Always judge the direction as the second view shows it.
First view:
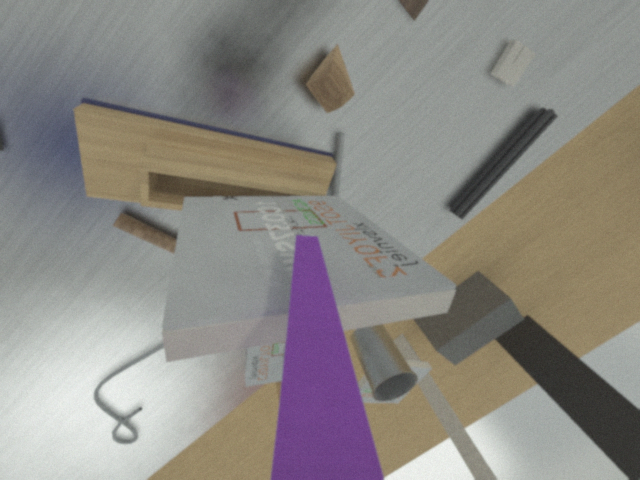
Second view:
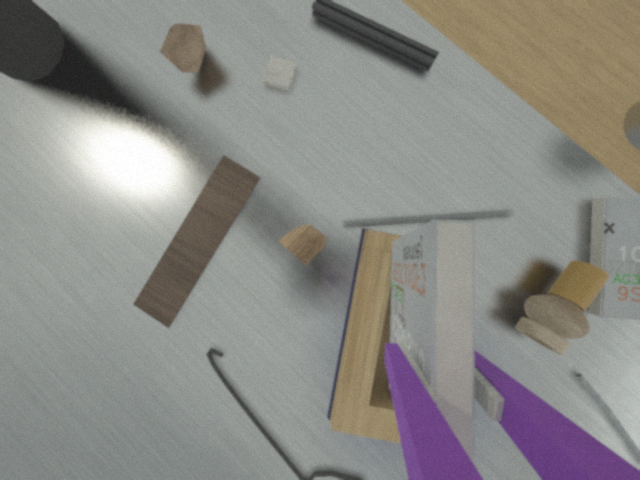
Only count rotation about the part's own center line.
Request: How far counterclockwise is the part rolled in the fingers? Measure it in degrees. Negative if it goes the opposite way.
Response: -3
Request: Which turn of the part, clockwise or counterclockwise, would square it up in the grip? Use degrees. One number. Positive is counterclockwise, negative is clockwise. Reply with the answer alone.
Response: 3
